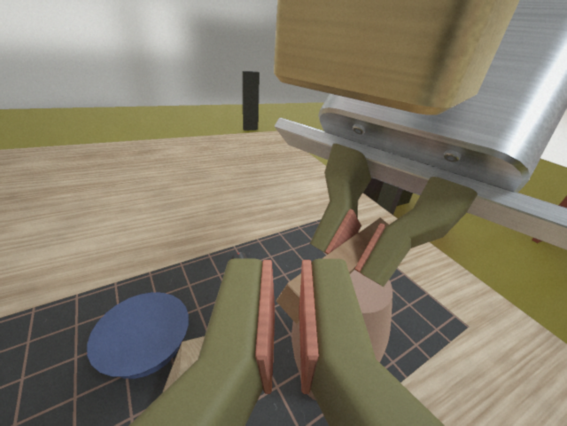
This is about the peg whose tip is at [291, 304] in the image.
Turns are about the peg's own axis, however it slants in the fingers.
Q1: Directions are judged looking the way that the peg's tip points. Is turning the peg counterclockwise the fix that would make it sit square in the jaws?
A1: No
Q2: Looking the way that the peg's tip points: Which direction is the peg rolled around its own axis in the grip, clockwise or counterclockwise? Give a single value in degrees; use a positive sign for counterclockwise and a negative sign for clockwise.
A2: 16
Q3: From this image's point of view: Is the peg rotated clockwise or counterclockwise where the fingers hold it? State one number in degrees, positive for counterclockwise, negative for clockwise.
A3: -16
